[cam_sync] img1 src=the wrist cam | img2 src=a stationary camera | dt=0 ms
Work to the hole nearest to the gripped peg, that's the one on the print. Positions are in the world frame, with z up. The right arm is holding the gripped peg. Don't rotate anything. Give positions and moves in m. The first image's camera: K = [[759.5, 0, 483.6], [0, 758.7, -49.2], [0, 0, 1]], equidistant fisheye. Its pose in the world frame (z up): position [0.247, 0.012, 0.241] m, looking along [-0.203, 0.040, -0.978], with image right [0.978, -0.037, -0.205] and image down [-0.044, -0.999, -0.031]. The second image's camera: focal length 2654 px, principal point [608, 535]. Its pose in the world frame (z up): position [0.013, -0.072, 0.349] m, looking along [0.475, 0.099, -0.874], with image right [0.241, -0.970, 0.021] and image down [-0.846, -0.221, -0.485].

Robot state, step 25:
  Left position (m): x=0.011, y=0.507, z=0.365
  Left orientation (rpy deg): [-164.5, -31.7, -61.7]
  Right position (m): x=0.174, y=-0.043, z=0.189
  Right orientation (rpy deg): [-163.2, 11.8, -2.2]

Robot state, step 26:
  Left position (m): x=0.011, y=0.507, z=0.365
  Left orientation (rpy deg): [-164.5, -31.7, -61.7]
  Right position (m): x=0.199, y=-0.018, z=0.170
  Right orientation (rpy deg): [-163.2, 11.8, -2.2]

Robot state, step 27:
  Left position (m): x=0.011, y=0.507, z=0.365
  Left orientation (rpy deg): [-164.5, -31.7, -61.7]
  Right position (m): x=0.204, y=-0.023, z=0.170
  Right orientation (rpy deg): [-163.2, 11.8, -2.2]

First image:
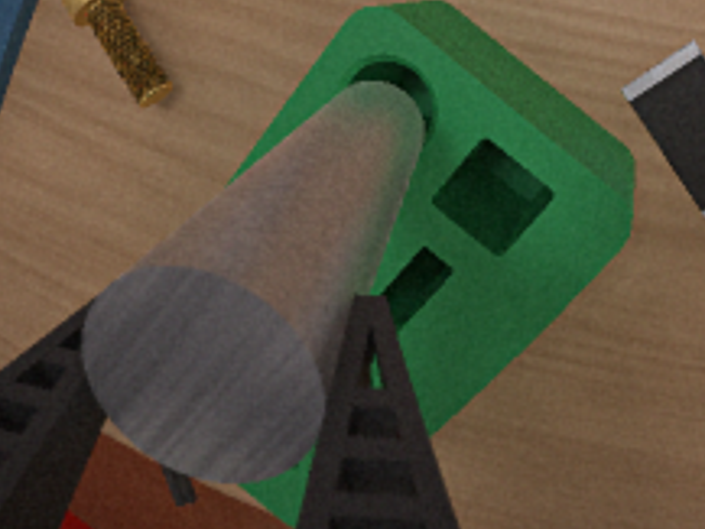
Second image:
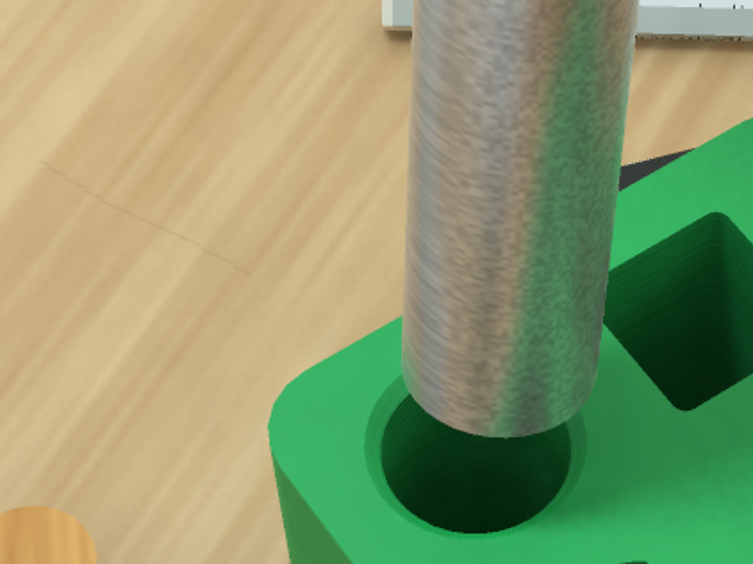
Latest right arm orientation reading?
[-163.2, 11.8, -2.2]

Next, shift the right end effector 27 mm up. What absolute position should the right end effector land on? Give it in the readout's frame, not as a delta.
x=0.204, y=-0.023, z=0.197
